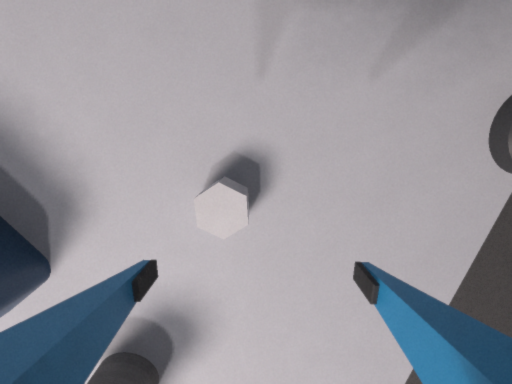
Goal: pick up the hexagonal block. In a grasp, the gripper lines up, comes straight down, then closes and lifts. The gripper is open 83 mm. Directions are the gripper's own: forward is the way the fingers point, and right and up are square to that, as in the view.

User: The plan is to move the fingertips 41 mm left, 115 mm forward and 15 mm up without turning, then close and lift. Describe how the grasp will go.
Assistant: A finger catches its edge, and pushes it aside.

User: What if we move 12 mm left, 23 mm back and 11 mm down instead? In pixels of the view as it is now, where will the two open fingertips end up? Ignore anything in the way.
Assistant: (94, 334) and (343, 336)
